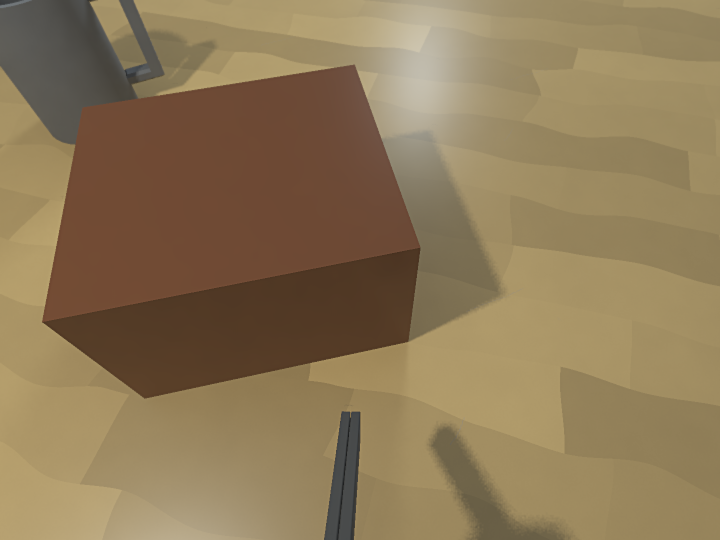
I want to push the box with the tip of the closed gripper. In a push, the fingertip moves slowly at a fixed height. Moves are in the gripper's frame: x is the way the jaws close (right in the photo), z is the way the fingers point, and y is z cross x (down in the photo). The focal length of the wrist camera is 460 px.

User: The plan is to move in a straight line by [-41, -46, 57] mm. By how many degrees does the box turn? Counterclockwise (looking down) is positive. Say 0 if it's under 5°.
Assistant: 0

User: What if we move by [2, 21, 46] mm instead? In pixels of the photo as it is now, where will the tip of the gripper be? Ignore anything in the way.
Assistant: [362, 400]

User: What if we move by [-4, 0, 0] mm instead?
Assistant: [340, 424]

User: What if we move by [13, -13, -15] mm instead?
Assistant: [387, 420]

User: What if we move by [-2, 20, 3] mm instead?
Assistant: [348, 463]

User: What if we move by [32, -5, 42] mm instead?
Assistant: [430, 356]

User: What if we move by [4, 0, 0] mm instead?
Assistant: [361, 424]

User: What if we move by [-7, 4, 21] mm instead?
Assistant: [336, 398]

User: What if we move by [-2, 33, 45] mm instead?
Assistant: [353, 422]
